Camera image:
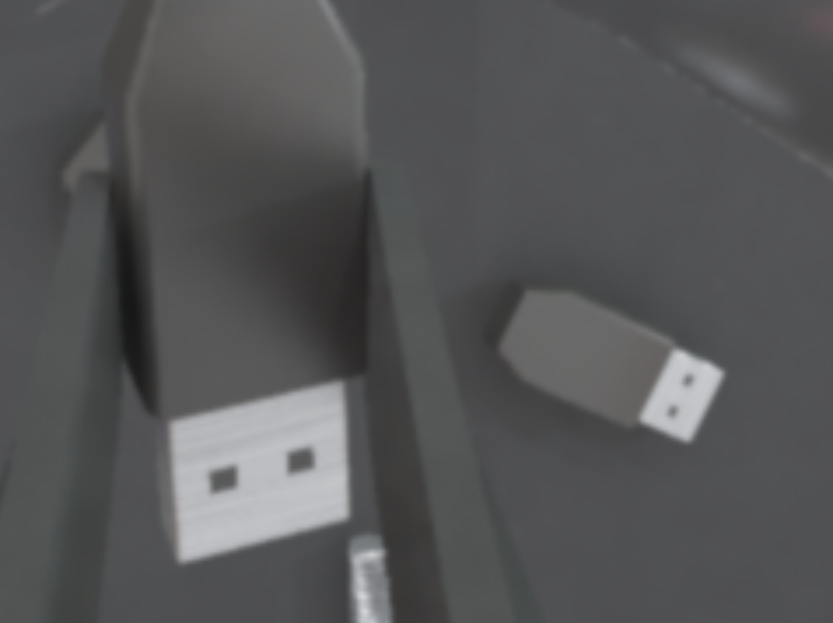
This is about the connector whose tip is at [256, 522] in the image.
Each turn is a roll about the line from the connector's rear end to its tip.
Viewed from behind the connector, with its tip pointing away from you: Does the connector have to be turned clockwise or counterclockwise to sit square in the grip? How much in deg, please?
16.8° clockwise
